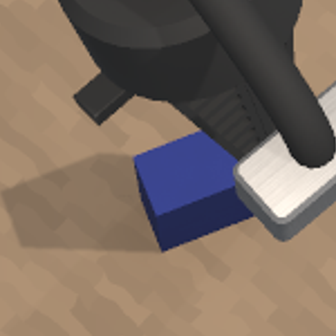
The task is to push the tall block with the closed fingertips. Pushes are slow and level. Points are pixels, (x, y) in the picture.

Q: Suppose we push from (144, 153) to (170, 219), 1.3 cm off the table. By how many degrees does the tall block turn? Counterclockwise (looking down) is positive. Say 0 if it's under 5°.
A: 39
